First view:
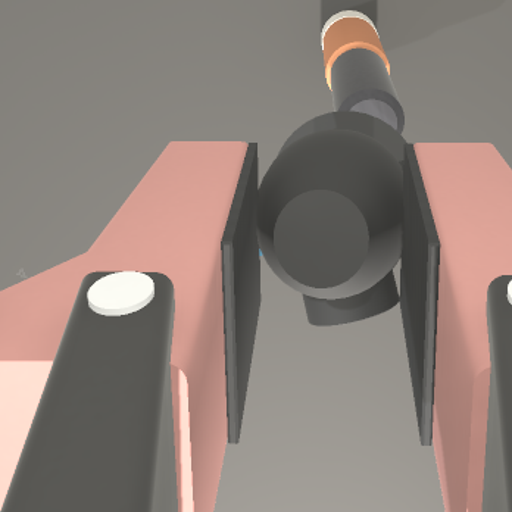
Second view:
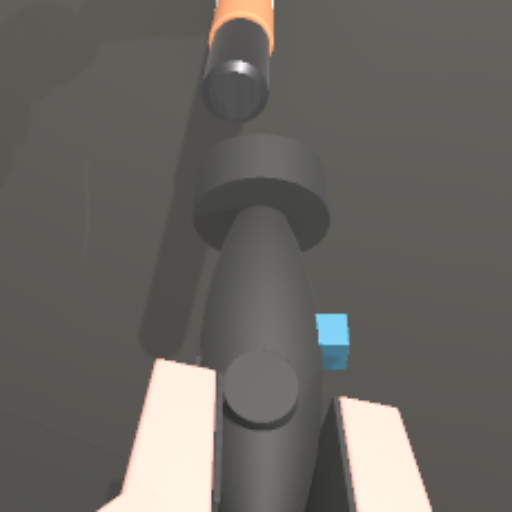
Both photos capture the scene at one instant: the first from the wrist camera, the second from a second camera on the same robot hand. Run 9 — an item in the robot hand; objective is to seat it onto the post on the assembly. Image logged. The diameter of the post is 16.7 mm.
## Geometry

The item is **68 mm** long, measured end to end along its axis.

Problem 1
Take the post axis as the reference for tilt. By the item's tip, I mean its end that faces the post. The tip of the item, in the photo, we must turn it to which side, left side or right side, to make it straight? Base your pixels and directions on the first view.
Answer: left

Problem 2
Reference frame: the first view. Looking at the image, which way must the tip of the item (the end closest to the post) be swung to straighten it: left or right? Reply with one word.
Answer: left

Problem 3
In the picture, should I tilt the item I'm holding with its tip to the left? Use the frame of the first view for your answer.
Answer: Yes

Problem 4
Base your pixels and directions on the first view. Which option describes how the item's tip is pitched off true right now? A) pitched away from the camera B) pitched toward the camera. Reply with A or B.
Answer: A

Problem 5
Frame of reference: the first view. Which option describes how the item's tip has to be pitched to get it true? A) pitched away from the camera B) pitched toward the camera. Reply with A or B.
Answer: B

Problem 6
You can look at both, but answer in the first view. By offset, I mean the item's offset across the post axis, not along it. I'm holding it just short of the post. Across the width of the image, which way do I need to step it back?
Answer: To the right.

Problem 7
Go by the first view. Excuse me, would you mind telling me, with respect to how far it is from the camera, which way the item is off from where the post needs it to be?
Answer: Too near the camera

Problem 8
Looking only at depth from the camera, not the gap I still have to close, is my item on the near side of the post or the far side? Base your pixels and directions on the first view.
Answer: It's on the near side.
